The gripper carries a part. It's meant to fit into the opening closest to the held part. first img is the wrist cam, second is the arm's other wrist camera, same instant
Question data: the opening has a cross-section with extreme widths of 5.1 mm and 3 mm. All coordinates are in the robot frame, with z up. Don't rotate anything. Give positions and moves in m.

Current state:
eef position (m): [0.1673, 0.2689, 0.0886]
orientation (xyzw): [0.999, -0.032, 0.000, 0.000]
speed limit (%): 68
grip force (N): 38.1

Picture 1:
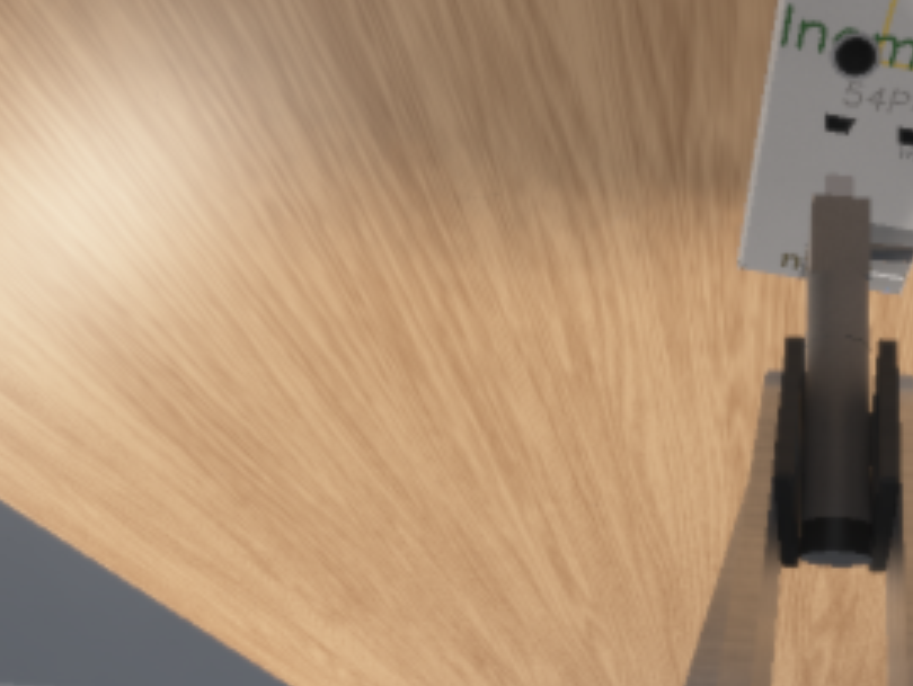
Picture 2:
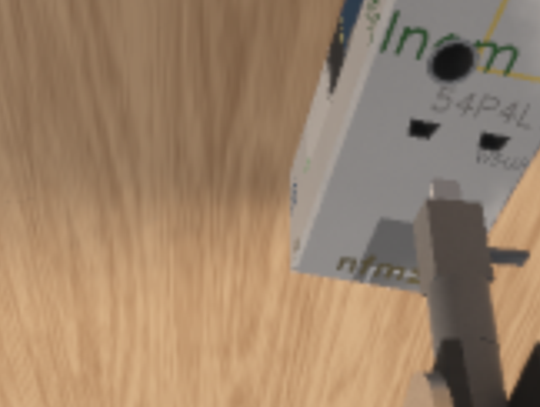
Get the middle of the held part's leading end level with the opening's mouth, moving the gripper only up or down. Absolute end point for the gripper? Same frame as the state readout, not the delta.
[0.1673, 0.2689, 0.0694]

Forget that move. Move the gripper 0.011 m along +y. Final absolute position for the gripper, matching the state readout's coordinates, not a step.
[0.1673, 0.2799, 0.0886]
